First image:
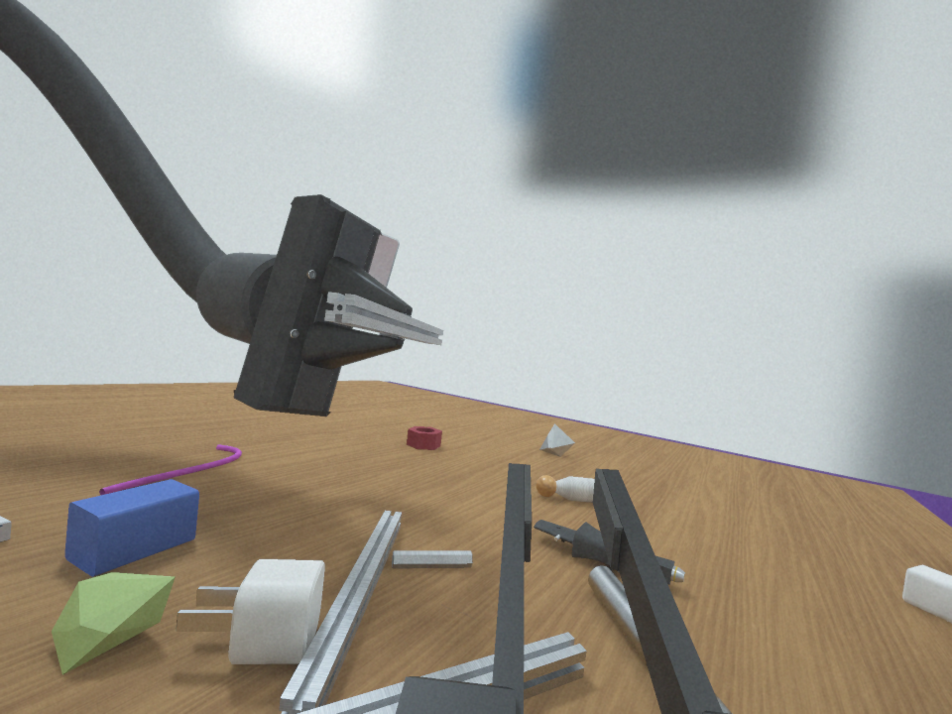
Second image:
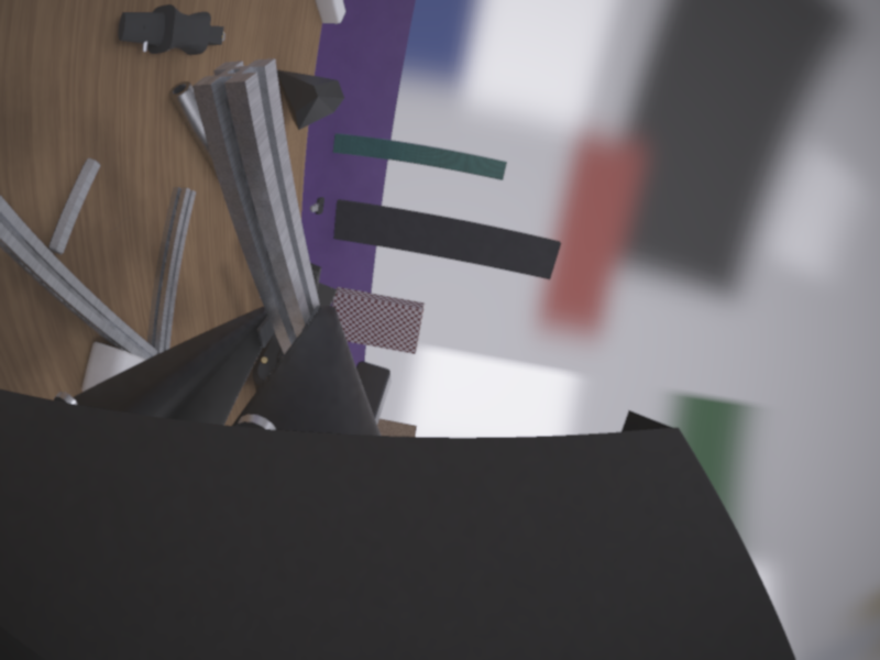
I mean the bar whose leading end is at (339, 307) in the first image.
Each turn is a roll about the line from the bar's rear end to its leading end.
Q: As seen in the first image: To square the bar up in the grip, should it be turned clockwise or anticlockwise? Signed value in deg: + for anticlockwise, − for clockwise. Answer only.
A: -7.3

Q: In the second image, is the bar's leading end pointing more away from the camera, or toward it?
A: Away
